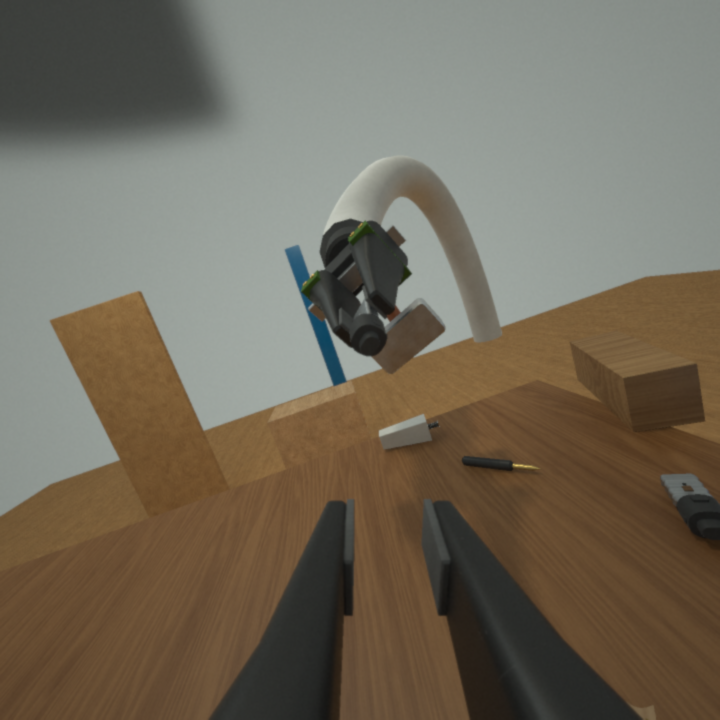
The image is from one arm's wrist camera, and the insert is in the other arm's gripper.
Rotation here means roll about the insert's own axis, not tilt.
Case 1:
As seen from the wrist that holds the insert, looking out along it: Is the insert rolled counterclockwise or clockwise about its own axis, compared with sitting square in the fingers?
clockwise

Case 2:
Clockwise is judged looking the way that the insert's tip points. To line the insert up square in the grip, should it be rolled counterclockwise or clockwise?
counterclockwise

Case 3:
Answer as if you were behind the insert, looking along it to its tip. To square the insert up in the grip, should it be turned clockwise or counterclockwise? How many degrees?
17° counterclockwise

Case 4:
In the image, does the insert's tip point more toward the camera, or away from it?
toward
